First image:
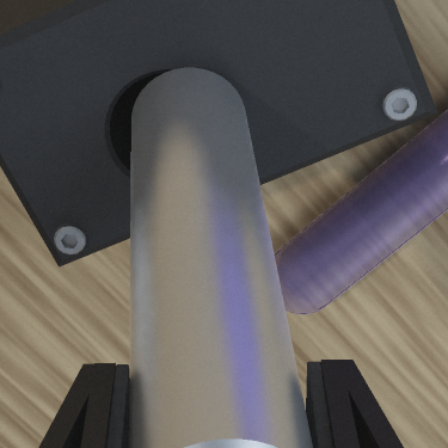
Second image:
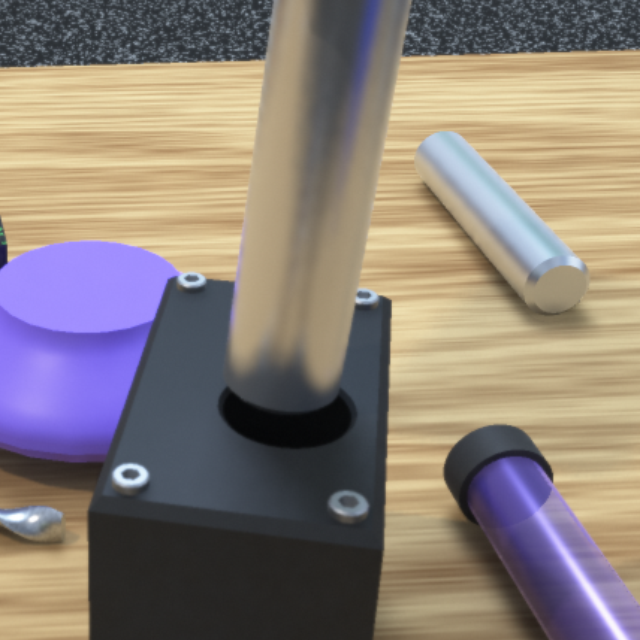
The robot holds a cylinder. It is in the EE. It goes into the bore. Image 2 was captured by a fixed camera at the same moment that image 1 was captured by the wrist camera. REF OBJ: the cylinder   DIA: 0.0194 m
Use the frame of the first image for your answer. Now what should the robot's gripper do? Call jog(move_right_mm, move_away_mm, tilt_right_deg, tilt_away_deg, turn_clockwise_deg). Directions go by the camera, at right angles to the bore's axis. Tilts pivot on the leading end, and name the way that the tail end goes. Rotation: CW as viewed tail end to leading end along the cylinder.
jog(-2.9, 3.5, -3, -3, 0)
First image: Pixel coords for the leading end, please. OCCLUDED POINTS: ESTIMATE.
(188, 116)
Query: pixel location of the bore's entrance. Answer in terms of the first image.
(170, 132)
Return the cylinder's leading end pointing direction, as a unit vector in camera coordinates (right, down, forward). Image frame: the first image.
[-0.05, -0.50, 0.87]
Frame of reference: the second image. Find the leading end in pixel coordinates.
(279, 389)
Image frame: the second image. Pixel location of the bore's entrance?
(287, 407)
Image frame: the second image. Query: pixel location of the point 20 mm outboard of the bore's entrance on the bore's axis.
(294, 302)
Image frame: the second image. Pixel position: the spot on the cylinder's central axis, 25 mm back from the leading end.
(300, 257)
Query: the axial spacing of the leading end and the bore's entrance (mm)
0.8
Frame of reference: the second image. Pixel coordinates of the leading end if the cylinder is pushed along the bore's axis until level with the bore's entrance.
(279, 392)
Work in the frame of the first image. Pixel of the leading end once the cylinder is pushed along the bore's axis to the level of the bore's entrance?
(188, 114)
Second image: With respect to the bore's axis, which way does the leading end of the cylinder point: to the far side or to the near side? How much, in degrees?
1° to the near side
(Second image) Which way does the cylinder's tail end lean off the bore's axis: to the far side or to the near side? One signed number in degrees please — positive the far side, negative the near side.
1
